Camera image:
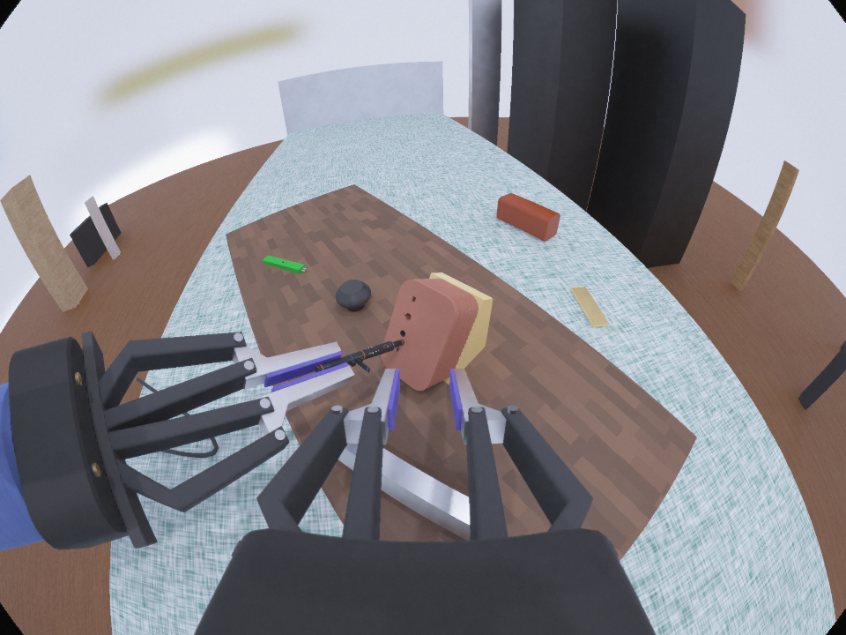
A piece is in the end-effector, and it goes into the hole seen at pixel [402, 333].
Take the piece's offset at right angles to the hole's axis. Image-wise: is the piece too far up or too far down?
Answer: Too far down

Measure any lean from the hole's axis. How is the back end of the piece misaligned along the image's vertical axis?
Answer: Tilted down

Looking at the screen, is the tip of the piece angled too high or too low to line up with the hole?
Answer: Too high

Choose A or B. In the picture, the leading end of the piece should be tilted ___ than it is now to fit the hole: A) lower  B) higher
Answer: A
